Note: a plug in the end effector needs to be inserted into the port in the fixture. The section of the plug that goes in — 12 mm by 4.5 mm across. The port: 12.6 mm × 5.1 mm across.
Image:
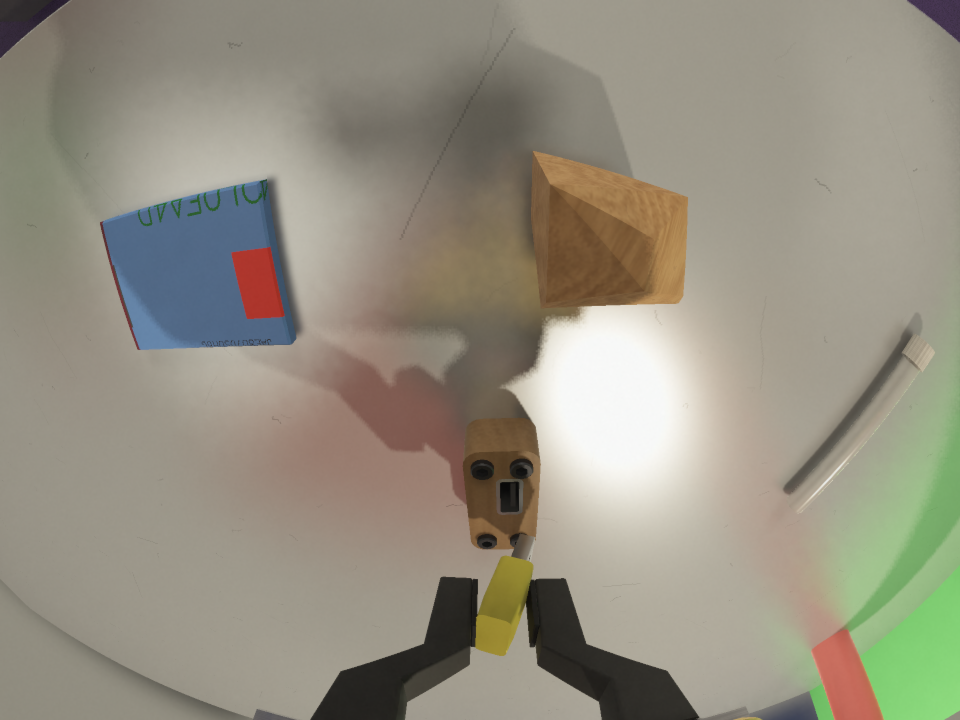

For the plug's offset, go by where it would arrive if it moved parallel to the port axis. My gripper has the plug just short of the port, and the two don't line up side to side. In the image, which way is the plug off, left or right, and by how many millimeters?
Right, 3.6 mm
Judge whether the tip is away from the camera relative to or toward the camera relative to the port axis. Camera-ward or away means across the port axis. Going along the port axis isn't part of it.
Away
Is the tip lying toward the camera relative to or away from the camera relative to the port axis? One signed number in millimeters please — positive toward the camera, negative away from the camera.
-16.3
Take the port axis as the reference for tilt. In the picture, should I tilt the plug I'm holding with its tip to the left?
Yes
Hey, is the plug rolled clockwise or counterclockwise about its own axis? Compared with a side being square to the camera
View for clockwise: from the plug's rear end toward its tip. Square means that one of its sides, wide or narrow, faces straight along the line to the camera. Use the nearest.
Counterclockwise
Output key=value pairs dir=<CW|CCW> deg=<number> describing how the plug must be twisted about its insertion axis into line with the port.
dir=CCW deg=4
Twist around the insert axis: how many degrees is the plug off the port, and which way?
4°, clockwise
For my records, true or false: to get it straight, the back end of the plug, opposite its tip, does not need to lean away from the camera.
False
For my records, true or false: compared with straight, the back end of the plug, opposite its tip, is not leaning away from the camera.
True
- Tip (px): (525, 549)
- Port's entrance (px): (509, 497)
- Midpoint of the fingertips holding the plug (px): (502, 591)
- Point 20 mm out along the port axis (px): (512, 558)
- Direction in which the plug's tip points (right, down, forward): [0.31, -0.31, 0.90]
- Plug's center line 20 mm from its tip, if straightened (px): (528, 610)
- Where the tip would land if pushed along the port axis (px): (524, 532)
